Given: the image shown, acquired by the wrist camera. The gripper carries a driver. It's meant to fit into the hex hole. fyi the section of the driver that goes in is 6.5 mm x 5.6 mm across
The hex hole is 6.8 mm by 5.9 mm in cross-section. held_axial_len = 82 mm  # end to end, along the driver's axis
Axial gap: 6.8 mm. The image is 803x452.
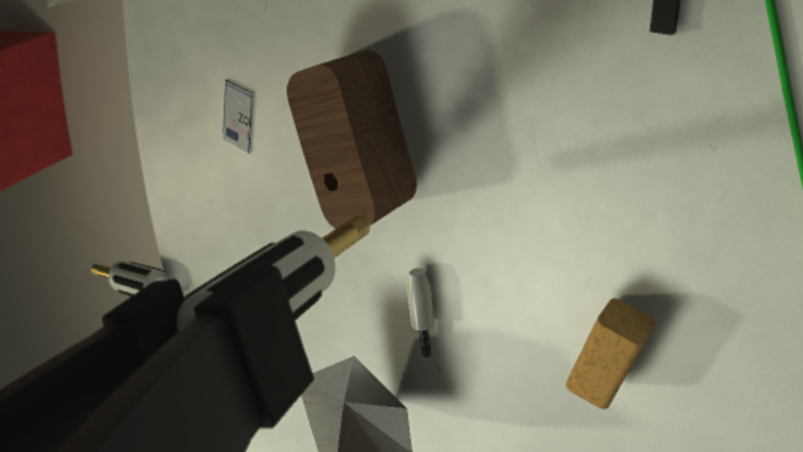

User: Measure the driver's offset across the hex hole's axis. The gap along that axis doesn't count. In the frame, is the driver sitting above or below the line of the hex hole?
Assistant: Below
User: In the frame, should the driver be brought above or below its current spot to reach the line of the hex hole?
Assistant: Above
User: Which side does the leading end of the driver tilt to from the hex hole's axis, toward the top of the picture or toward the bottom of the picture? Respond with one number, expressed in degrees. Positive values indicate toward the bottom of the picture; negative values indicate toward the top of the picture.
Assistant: 1
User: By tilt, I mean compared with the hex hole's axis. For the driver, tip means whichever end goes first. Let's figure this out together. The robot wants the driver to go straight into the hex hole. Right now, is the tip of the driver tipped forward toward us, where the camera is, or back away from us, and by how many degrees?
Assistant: Back away from us, 19 degrees.
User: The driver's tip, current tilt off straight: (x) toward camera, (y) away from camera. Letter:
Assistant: y
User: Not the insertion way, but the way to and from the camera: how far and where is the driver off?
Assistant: 11 mm too close to the camera
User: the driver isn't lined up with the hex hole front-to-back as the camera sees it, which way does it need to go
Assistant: back, away from the camera
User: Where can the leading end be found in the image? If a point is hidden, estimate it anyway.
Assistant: (362, 224)
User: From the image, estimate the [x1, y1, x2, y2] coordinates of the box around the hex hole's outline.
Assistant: [323, 172, 337, 191]
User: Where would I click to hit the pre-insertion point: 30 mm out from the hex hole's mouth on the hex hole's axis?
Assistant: (262, 220)
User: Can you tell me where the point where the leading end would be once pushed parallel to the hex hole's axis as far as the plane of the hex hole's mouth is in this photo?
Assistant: (376, 215)
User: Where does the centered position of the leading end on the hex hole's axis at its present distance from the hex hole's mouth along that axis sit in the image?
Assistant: (316, 190)
